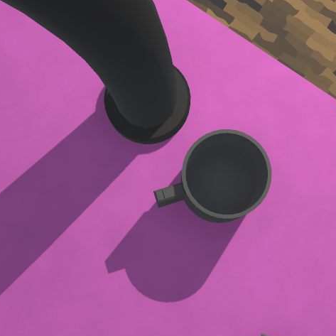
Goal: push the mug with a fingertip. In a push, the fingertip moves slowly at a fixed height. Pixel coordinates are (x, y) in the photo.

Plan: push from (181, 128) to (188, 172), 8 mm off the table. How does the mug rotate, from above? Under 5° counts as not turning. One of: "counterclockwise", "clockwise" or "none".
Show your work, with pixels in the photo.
In the photo, it goes mostly down.
The center of mass is at (216, 181). Projected to the push's height, it's at (214, 185).
The push's line passes left of the center of mass.
Pushing down, left of the center of mass, turns it counterclockwise.
Answer: counterclockwise
